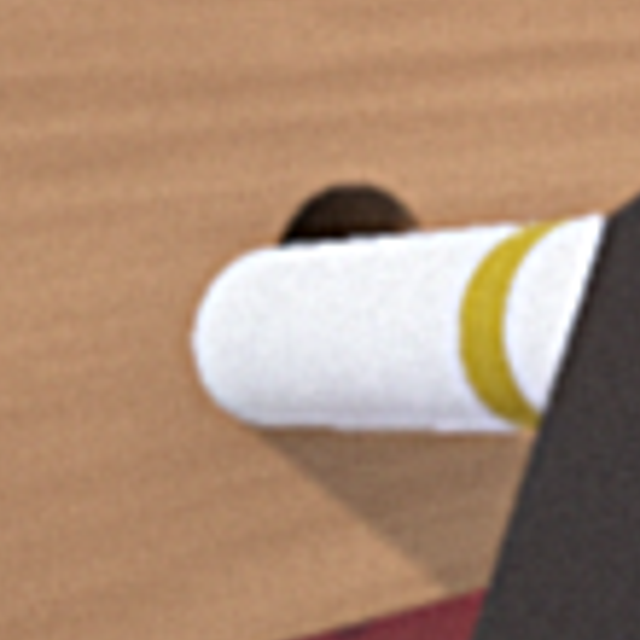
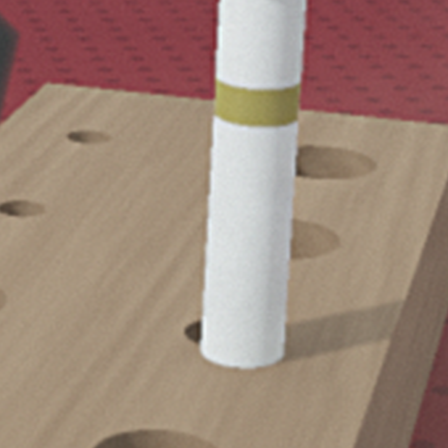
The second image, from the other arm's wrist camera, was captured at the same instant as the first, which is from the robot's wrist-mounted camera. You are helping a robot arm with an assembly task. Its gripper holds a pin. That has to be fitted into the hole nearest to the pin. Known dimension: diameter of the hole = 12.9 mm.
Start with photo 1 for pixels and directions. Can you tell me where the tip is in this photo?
[275, 336]

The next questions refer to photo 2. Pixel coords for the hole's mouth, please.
[225, 333]

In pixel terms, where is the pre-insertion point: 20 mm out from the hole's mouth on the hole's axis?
[232, 209]

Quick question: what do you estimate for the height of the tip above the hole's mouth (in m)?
0.000 m

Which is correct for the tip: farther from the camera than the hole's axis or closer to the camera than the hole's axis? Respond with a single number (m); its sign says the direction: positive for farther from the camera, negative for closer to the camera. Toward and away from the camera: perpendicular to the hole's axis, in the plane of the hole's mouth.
-0.007

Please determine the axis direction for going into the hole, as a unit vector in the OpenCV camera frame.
[-0.06, 0.97, 0.22]

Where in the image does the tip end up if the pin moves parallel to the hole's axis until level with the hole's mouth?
[242, 352]

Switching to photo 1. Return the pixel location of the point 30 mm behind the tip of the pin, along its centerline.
[485, 328]

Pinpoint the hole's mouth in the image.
[352, 268]

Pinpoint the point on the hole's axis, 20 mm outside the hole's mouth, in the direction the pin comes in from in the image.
[488, 257]

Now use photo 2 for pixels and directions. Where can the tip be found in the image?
[242, 351]

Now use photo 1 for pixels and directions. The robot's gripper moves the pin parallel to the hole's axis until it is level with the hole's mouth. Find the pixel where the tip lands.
[275, 336]

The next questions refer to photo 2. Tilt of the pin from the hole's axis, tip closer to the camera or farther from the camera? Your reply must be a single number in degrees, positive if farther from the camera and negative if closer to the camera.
0
